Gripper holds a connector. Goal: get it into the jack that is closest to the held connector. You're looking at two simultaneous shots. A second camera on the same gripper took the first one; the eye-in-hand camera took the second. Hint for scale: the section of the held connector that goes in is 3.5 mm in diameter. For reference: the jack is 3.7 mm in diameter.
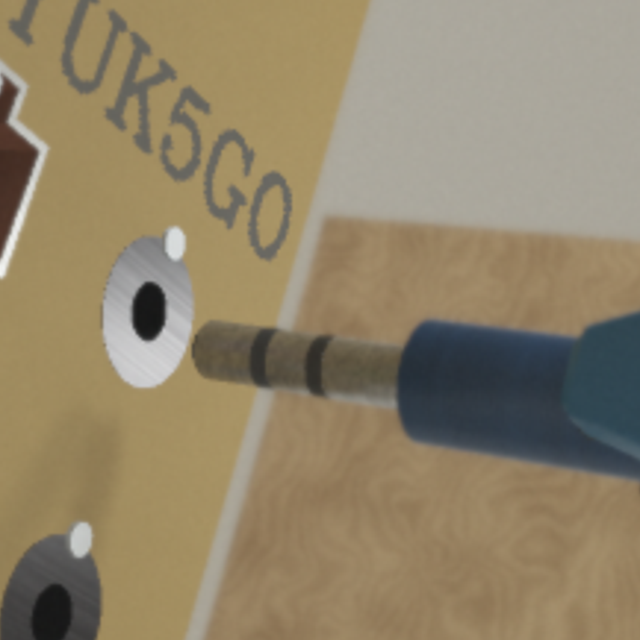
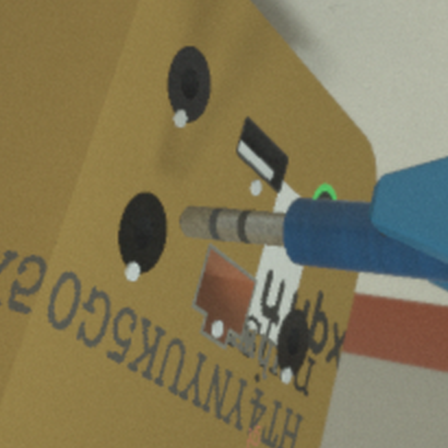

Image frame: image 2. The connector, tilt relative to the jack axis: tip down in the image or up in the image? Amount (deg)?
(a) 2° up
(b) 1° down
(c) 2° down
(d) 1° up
c
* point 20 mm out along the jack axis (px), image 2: (305, 256)
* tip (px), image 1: (203, 348)
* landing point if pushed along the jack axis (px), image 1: (135, 341)
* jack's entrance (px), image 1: (148, 311)
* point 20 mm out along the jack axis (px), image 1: (454, 338)
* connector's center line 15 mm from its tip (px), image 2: (309, 232)
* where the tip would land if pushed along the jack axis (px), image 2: (150, 216)
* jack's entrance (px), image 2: (143, 232)
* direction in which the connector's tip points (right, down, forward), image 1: [-0.73, -0.04, 0.68]
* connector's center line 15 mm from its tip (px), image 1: (443, 383)
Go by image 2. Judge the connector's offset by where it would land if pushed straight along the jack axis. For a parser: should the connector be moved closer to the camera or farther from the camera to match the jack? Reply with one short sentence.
It should be moved closer to the camera.
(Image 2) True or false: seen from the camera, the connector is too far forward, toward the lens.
False
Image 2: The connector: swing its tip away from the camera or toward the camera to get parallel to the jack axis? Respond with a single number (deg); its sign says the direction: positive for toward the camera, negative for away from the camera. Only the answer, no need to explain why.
+2
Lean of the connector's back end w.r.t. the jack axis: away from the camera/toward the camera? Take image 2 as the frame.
toward
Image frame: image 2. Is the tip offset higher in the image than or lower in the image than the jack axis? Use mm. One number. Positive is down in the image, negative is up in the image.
-2
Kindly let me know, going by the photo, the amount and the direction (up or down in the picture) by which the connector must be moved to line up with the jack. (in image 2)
Down, 2 mm
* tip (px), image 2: (186, 221)
